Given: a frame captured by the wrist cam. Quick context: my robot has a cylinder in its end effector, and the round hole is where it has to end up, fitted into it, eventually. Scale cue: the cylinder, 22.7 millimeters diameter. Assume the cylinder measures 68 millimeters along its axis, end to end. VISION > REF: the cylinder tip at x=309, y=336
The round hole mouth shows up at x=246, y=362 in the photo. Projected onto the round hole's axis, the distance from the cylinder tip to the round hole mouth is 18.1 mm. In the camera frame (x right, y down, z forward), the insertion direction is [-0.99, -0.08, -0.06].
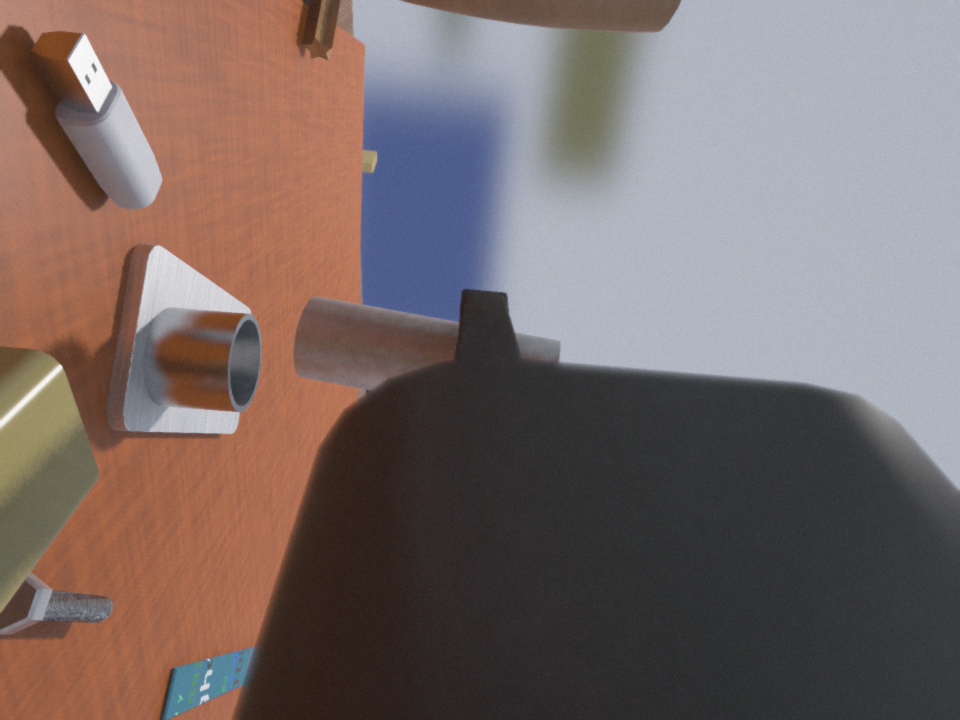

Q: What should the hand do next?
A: Tilt the cylinder's tail end 5.8° up in the image and 5.9° away from the camera, pivoting on its tip. Shift the cylinder 8.7 mm down in the image and 5.0 mm away from the camera. Then slide it straight in.

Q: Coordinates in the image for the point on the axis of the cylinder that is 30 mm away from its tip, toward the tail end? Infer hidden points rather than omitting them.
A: x=415, y=356

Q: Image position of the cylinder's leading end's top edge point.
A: x=317, y=296

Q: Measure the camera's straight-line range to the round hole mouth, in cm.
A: 17.9 cm

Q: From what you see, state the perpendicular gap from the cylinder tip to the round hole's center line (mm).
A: 10.0 mm
